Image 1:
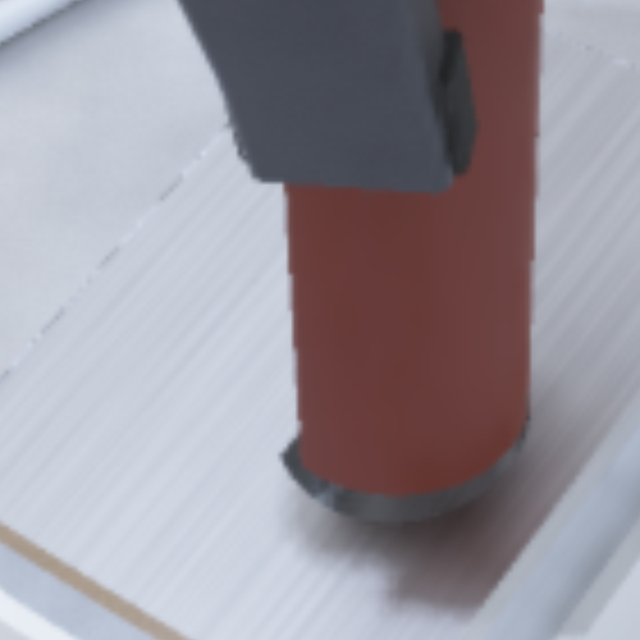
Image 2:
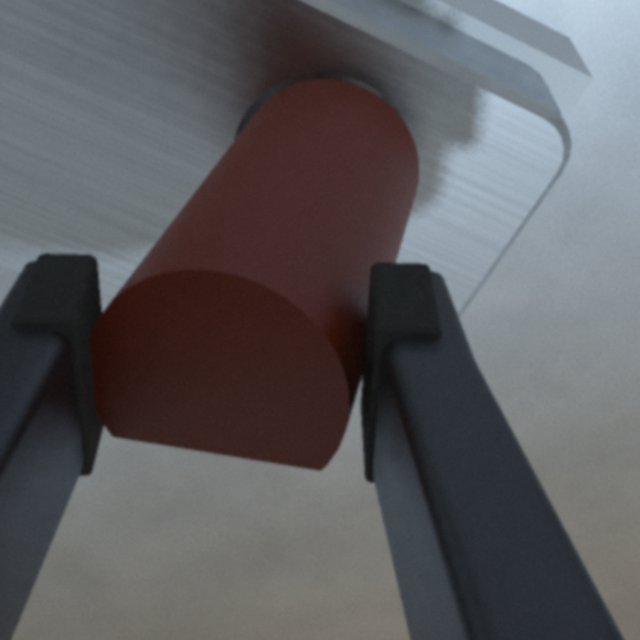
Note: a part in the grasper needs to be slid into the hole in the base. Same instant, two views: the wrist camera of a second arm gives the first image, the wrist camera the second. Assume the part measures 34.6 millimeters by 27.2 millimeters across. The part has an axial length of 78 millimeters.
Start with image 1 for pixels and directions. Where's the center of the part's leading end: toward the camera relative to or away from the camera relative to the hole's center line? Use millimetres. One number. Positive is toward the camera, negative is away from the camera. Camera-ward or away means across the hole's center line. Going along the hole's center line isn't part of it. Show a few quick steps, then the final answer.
Image 1: tip at x=397, y=398, hole at x=401, y=410
Image 2: tip at x=328, y=167, hole at x=322, y=157
Let g be the gap along the axis, d the offset away from image 1's camera, and s the offset to the right in image 1
s ≈ 0.0 mm
In image 1 it looks 1.7 mm out along the axis: 0.56 g + 0.83 d = 1.7
In image 2 it looks 1.3 mm across the axis (right is positive): -0.95 d - 0.33 s = 1.3
Solving: g = 5.1 mm, d = -1.4 mm
Answer: +1.4
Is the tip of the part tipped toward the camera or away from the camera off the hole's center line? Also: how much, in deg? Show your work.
Tip at x=397, y=398
30 mm back along its center line: x=394, y=228
If it were straight, that would be at x=364, y=262
The difference has a component of 30.2 px away from the camera
At about 6.4 px/mm, that's 30.2 / 6.4 = 4.7 mm
Its rear end leans asin(4.7 / 30) = 9° that way, so its tip points toward the camera
Answer: Toward, 9°
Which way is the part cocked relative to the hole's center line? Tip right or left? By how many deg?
Left, 9°
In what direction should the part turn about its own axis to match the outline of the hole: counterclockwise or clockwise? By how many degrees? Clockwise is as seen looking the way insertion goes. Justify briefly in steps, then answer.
Across its tip, its midline runs from x=298, y=384 to x=499, y=412
Matched to the hole, that would run from x=316, y=356 to x=482, y=441
So it's rolled about 25° counterclockwise
Answer: Clockwise, 25°
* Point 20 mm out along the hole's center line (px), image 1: x=380, y=324
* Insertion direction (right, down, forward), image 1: [0.07, 0.61, 0.79]
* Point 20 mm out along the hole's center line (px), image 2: x=323, y=208
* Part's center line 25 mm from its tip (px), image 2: x=301, y=221
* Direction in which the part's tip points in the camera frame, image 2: [0.20, -0.45, 0.87]
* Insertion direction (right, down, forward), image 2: [0.00, -0.54, 0.84]
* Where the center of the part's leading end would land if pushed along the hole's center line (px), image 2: x=328, y=156
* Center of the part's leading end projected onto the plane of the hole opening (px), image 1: x=403, y=418
